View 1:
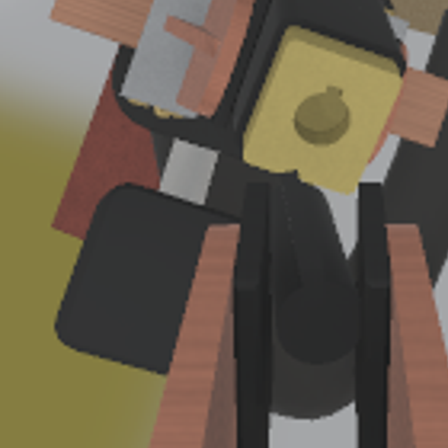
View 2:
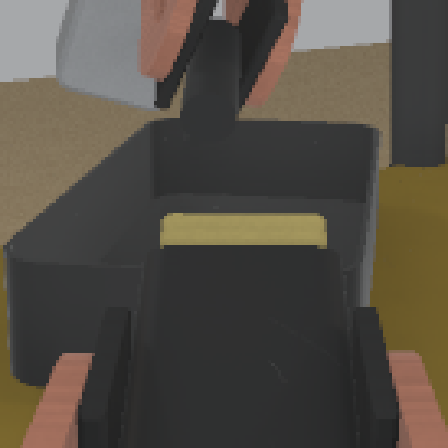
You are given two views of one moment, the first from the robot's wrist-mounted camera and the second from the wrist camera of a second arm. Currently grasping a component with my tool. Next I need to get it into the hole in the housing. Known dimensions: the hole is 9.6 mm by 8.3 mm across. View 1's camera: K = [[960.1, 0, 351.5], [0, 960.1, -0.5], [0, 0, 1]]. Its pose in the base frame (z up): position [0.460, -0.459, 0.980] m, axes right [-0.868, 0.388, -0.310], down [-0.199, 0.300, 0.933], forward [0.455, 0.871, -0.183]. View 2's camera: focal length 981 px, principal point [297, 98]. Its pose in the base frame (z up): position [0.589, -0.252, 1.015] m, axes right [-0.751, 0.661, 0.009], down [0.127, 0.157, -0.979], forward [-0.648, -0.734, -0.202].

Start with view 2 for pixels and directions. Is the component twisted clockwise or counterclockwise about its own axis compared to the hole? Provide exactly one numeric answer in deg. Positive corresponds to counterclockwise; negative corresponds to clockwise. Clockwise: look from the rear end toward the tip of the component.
29.5
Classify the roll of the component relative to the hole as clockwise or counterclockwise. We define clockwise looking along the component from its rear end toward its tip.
counterclockwise
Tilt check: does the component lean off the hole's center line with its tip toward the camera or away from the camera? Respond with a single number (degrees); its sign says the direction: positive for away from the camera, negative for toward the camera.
-8.0
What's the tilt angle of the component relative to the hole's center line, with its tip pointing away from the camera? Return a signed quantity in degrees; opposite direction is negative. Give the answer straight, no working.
-8.0
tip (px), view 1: [295, 214]
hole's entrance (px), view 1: [322, 119]
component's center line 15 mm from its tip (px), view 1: [309, 273]
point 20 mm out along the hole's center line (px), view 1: [332, 187]
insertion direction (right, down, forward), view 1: [-0.09, -0.30, 0.95]
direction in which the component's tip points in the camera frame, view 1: [-0.15, -0.17, 0.97]
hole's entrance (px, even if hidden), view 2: [243, 278]
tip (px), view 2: [208, 118]
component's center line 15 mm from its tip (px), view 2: [213, 68]
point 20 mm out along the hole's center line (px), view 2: [245, 163]
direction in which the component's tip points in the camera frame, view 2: [0.03, 0.48, -0.88]
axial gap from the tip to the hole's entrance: 29.4 mm
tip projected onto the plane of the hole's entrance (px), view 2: [198, 277]
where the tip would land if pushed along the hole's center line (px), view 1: [288, 108]
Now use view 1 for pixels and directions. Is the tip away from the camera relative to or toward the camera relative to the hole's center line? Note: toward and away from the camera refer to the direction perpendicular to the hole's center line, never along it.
toward
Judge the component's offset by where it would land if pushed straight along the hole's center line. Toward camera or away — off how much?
2.3 mm toward the camera.
